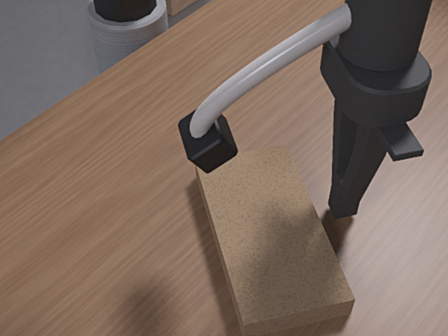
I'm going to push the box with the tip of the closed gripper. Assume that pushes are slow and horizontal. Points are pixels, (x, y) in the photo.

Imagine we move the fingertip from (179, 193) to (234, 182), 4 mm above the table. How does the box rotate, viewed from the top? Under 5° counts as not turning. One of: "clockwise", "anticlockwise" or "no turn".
clockwise
